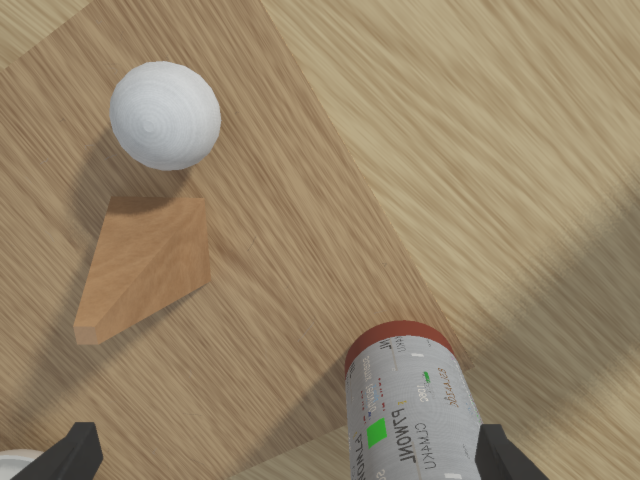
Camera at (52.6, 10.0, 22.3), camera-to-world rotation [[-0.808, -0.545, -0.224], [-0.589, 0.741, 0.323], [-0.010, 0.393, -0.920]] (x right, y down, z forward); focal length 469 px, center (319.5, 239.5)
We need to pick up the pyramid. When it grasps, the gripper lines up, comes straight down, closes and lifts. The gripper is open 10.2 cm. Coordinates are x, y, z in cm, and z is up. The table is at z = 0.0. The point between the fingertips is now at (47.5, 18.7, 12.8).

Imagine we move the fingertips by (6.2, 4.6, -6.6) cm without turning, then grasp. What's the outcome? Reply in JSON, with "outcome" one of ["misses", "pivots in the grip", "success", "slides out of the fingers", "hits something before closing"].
{"outcome": "success"}

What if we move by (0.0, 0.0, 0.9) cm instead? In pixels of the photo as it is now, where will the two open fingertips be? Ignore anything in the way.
(84, 467) and (487, 469)

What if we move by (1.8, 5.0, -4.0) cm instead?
(45, 416) and (316, 417)

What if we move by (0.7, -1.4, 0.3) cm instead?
(94, 405) and (499, 407)

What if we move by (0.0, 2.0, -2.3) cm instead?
(104, 421) and (414, 423)

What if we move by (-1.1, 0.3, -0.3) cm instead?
(133, 456) and (493, 458)
